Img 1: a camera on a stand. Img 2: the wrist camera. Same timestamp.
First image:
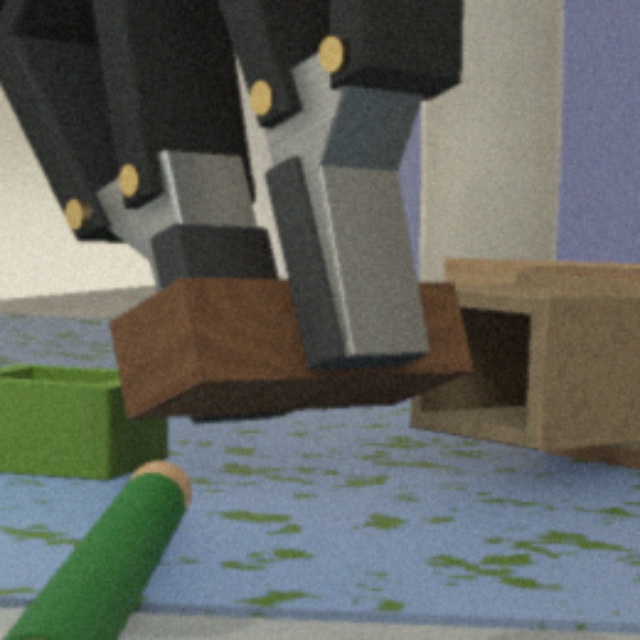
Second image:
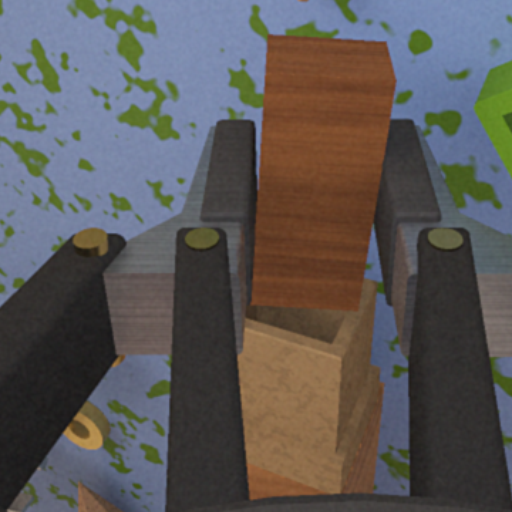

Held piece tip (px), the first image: (423, 345)
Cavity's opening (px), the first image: (474, 365)
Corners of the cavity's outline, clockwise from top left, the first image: (424, 302), (532, 314), (526, 430), (420, 413)
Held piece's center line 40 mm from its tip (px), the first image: (200, 349)
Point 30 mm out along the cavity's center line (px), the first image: (328, 371)
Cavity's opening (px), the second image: (291, 297)
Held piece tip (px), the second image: (303, 281)
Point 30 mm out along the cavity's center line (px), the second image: (293, 171)
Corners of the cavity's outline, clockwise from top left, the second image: (255, 256), (360, 284), (332, 344), (218, 309)
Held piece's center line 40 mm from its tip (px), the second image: (324, 97)
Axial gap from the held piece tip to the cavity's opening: 7.7 mm
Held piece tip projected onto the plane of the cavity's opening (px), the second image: (303, 311)
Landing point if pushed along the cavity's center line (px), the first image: (458, 344)

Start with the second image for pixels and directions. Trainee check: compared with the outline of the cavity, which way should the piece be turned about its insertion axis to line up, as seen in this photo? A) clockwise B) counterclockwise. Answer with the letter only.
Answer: A

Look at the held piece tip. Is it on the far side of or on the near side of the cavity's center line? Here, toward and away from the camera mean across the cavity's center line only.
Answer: Near side

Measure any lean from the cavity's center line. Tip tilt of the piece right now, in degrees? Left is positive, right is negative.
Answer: +4°

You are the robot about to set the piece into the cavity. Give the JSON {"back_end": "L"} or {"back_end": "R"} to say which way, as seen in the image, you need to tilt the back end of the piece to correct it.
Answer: {"back_end": "L"}
